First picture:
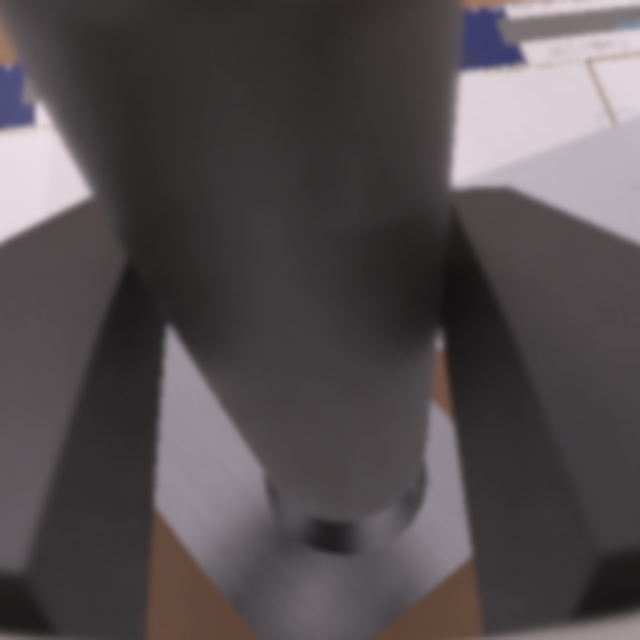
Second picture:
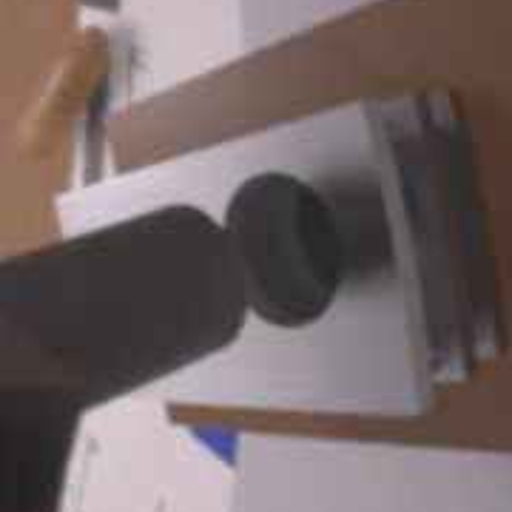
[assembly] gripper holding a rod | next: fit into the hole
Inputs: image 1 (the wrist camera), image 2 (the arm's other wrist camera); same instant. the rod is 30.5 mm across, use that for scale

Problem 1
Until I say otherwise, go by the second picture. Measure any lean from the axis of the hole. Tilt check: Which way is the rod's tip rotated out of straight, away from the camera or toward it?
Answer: The tip is rotated 4° toward the camera.
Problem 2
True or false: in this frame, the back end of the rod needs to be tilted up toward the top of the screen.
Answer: True
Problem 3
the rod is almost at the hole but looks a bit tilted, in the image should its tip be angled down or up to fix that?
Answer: its tip should be angled down.
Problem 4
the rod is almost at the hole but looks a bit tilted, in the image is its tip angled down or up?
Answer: its tip is angled up.
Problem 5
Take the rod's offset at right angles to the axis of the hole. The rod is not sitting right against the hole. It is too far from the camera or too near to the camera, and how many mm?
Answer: Too far from the camera, by 1.8 mm.
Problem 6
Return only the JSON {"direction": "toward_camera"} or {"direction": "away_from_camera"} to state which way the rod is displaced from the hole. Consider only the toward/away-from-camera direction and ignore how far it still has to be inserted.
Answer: {"direction": "away_from_camera"}
